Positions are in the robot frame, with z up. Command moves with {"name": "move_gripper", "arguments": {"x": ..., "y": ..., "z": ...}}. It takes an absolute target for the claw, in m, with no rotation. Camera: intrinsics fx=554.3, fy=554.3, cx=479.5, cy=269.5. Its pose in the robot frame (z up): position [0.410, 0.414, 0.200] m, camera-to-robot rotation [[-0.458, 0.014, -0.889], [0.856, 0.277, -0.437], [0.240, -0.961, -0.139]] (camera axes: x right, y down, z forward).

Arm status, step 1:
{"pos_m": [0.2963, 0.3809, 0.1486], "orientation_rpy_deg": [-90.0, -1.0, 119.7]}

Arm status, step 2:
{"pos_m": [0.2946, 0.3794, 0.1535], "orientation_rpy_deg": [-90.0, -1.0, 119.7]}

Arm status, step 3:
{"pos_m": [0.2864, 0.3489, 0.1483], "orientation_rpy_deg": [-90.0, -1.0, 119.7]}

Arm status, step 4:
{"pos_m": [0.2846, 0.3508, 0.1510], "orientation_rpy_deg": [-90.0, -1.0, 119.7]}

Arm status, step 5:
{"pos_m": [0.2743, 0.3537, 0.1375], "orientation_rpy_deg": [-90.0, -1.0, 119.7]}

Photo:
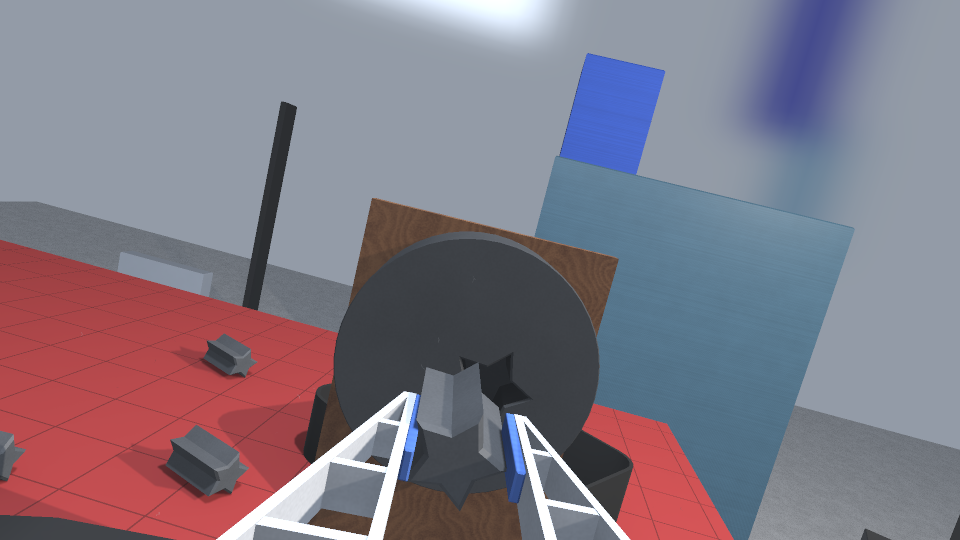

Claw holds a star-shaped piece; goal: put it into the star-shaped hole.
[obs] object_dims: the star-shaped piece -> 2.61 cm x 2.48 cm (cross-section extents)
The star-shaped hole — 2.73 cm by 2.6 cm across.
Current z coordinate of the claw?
0.1375
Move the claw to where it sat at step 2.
{"name": "move_gripper", "arguments": {"x": 0.2946, "y": 0.3794, "z": 0.1535}}
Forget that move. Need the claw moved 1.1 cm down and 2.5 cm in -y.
{"name": "move_gripper", "arguments": {"x": 0.2743, "y": 0.3287, "z": 0.1265}}
